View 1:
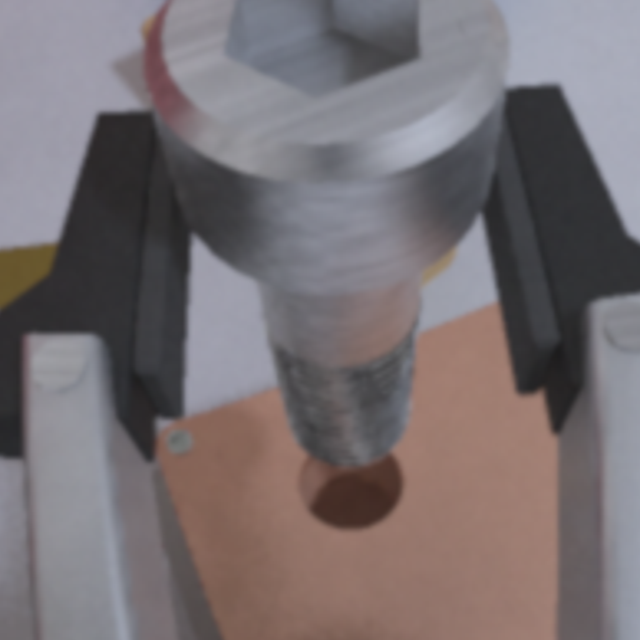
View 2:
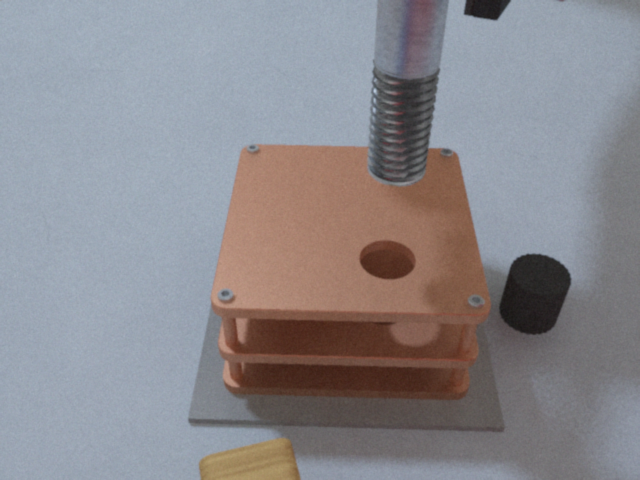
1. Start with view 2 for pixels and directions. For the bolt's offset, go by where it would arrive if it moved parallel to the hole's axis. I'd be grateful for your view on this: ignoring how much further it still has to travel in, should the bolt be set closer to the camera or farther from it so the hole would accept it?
closer
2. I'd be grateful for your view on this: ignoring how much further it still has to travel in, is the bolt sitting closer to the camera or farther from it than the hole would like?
farther
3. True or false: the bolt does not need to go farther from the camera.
True
